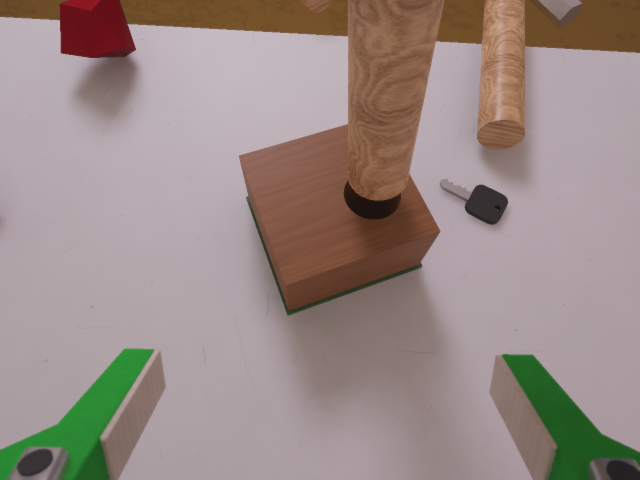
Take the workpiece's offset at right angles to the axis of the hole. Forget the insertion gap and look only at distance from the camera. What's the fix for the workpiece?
Move it toward the camera.
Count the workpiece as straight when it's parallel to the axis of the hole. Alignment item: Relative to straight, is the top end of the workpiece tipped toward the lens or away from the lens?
The top end is tipped 2.6° away from the lens.
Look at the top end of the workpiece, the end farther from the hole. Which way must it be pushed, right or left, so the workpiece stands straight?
Right
